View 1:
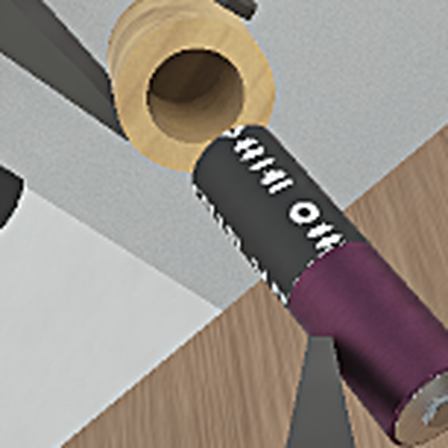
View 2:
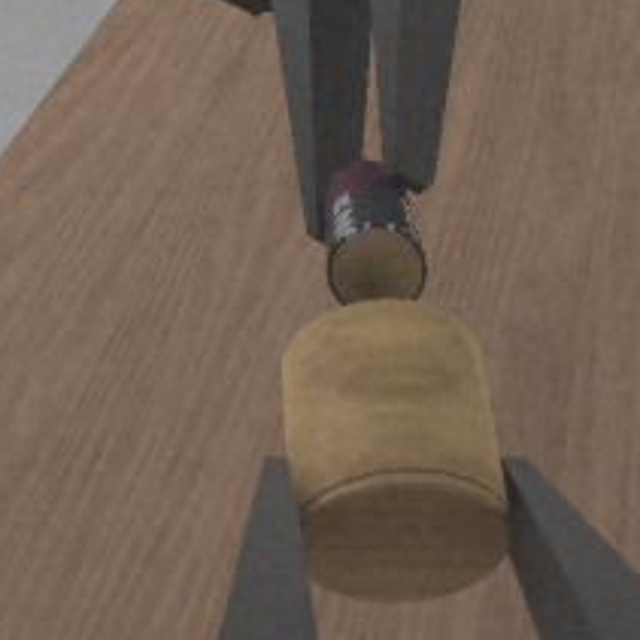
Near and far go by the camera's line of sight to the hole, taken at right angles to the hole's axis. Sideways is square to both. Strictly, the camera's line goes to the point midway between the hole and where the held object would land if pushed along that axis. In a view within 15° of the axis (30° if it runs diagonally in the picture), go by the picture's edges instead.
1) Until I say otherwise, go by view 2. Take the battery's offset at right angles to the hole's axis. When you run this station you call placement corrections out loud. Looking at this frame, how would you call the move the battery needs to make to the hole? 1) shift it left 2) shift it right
1
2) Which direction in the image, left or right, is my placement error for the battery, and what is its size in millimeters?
Right, 1.0 mm
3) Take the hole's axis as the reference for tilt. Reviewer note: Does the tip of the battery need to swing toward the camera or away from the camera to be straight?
The tip needs to swing 32° away from the camera.
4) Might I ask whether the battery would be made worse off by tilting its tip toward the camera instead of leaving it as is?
Yes
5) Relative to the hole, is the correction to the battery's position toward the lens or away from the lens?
Toward the lens
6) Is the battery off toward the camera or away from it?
away
